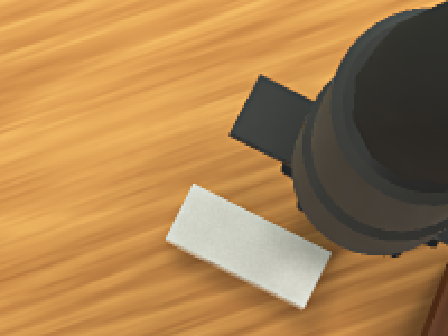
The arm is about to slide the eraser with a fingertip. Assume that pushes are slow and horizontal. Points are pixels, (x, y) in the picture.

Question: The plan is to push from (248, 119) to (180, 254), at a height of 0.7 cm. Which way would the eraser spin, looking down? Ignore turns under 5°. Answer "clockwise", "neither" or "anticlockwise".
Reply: anticlockwise
